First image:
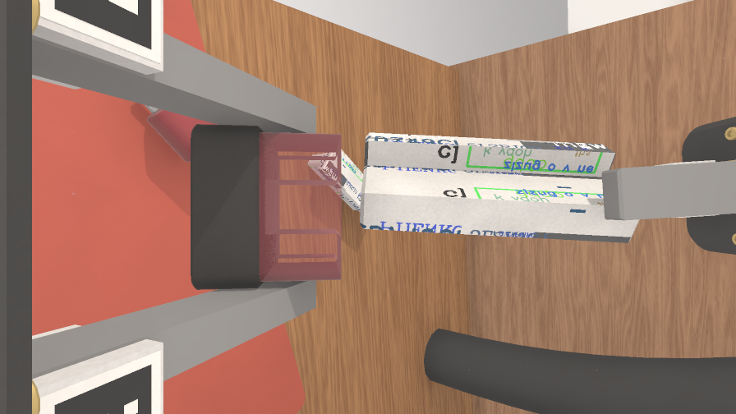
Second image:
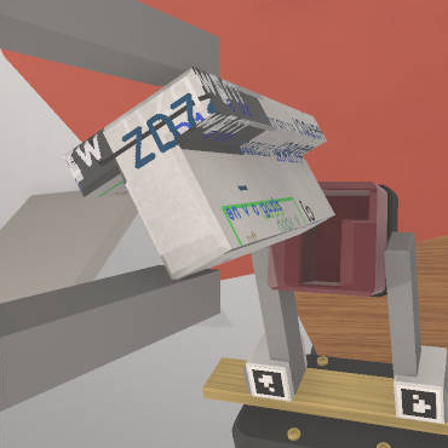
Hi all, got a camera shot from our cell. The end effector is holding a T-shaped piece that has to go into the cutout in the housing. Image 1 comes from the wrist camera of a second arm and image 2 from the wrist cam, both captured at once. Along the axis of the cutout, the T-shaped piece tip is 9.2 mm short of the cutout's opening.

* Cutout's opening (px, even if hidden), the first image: [338, 207]
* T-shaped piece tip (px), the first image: [362, 189]
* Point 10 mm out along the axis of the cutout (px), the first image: [371, 207]
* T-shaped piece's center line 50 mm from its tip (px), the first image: [508, 196]
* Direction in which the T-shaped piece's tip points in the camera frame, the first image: [-1.00, -0.05, 0.02]
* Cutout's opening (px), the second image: [320, 236]
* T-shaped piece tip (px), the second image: [296, 182]
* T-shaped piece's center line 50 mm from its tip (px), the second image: [237, 184]
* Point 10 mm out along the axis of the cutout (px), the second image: [311, 235]
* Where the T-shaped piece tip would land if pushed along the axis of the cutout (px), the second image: [305, 185]
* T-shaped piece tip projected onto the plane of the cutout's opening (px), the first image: [335, 189]

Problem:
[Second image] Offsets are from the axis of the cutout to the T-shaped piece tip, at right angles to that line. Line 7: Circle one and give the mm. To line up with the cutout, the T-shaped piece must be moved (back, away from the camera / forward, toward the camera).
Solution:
Forward, toward the camera, 10 mm

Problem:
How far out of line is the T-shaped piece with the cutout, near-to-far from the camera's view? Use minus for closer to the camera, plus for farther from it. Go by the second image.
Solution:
+10 mm

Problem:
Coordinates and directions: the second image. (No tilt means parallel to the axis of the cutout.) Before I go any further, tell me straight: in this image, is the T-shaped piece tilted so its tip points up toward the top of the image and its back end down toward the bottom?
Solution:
Yes

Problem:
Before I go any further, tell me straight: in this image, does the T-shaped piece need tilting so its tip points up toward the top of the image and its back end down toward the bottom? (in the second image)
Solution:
No

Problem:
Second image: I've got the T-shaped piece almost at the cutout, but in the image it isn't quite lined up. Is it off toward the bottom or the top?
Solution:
top

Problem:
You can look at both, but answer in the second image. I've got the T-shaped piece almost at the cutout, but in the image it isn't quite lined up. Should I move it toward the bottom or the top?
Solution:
bottom

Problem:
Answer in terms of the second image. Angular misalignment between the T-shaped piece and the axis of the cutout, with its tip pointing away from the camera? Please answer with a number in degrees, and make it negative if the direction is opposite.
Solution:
5

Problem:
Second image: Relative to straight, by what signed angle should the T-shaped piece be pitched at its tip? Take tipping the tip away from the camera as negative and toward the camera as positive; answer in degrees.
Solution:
+5°

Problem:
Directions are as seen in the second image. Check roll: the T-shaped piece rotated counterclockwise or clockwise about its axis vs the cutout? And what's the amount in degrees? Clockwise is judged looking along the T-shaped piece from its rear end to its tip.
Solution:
Counterclockwise, 29 degrees

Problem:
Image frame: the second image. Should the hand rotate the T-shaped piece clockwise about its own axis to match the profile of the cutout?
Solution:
Yes
